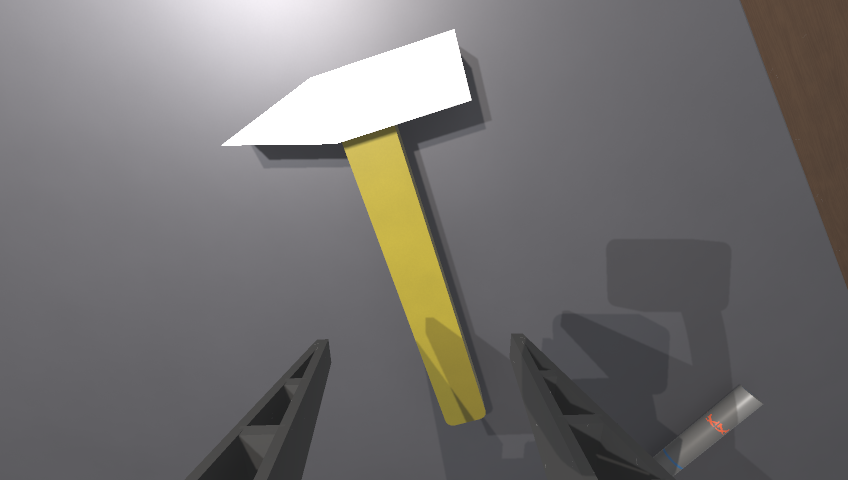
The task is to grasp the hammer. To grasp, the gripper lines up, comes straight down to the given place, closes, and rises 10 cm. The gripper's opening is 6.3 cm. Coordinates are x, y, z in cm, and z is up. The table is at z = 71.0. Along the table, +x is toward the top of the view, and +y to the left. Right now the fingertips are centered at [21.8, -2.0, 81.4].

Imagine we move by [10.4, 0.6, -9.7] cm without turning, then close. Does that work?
No

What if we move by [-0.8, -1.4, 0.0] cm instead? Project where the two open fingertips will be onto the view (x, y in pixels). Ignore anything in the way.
[370, 369] and [546, 363]

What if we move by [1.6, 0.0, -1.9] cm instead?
[336, 284] and [501, 280]
